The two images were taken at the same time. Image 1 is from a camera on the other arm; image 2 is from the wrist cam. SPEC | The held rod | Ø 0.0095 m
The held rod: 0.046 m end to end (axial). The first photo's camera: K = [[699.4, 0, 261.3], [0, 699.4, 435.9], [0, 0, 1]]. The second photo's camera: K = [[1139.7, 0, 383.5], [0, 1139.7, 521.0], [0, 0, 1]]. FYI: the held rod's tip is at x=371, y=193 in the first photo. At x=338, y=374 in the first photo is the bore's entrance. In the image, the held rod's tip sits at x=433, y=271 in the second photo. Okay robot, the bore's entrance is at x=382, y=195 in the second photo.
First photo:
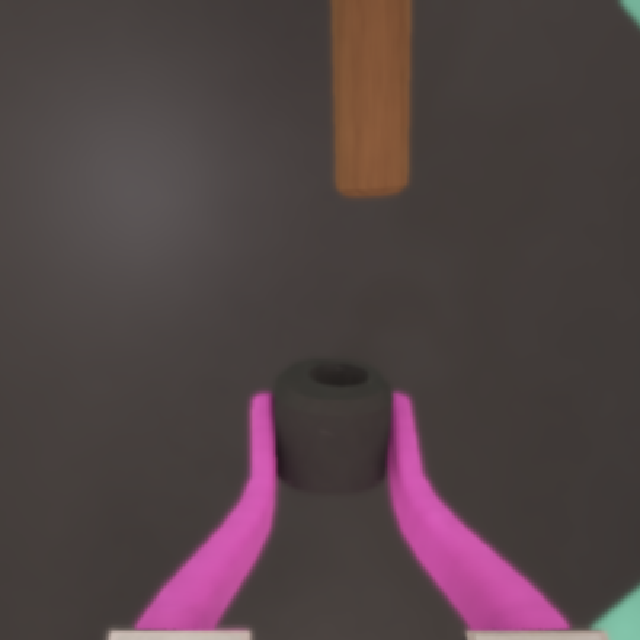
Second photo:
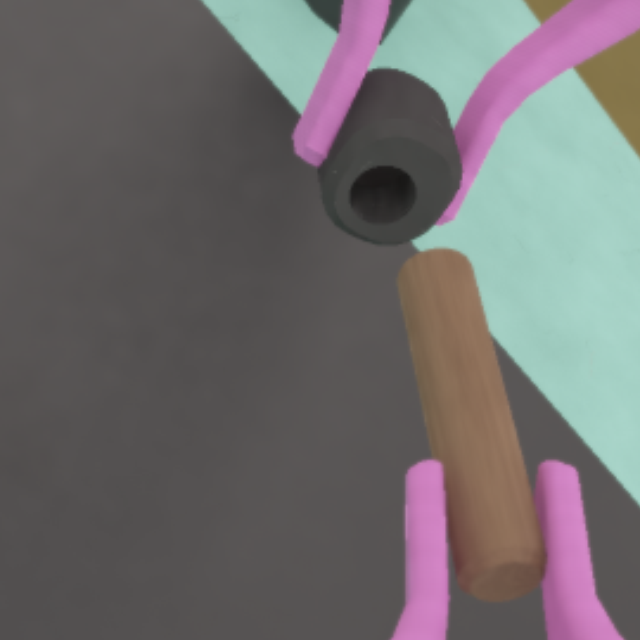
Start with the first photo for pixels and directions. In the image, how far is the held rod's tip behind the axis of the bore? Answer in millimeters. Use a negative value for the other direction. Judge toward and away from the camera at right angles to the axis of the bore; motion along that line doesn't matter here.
-8.5
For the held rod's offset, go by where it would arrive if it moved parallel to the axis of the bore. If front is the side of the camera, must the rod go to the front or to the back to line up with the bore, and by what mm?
To the back, 8.5 mm.
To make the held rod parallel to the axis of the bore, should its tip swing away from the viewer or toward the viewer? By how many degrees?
3° away
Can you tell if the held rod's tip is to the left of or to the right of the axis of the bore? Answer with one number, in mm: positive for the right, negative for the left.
3.1
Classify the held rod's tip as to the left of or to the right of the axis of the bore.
right
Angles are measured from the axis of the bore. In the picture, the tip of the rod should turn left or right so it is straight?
left
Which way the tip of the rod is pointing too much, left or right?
It points too much to the right.
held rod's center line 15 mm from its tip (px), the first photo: x=371, y=67
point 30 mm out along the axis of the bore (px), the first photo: x=349, y=183
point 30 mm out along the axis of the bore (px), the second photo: x=408, y=327
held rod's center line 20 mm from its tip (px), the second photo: x=461, y=391
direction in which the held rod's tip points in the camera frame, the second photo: [-0.13, -0.81, 0.57]
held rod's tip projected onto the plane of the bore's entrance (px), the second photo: x=404, y=141
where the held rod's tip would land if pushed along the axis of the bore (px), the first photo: x=357, y=396
